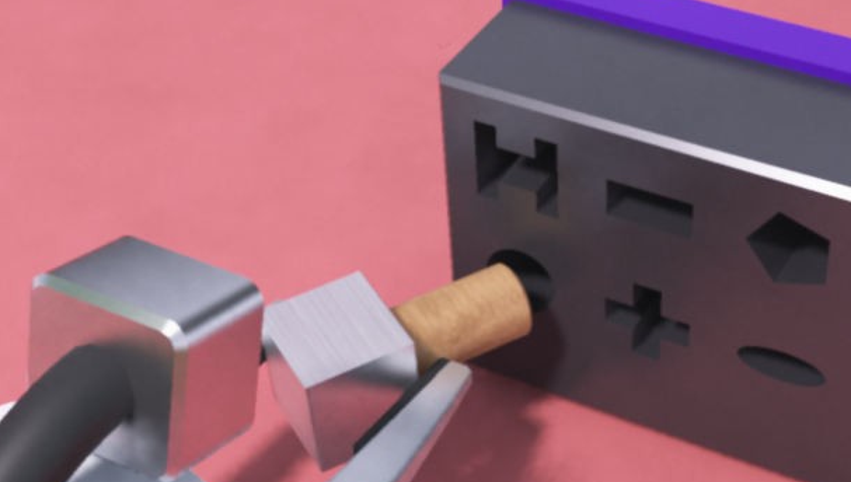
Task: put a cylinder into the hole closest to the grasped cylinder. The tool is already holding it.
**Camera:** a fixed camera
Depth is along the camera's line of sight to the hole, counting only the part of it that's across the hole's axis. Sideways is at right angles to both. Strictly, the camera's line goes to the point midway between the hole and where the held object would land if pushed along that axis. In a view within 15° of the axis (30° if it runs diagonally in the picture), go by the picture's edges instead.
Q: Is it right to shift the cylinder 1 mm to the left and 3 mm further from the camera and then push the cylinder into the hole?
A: No. Swing the cylinder's tail end 26° to the right and 20° nearer to the camera, pivoting on its tip. Then make that move, and push it straight in.

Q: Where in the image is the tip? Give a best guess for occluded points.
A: [515, 297]

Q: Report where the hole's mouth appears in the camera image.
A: [520, 281]

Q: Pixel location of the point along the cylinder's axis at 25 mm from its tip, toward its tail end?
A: [414, 340]

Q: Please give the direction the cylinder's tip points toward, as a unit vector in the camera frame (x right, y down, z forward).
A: [0.87, -0.35, 0.34]

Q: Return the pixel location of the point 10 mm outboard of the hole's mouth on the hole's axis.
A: [498, 307]

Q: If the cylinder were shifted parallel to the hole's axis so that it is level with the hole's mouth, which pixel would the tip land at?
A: [530, 279]

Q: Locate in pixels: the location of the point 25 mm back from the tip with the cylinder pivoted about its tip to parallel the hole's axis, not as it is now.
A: [459, 366]

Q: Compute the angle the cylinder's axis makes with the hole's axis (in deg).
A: 33
